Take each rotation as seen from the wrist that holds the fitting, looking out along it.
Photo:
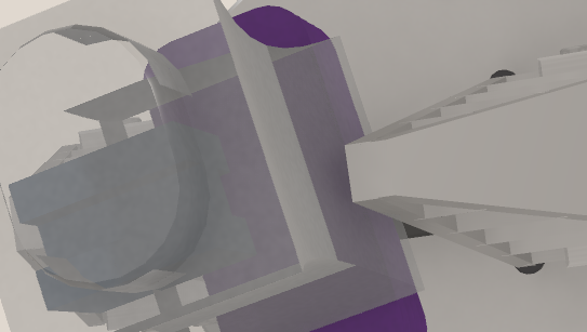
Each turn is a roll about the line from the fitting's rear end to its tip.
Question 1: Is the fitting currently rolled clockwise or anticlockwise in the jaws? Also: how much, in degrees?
12° clockwise
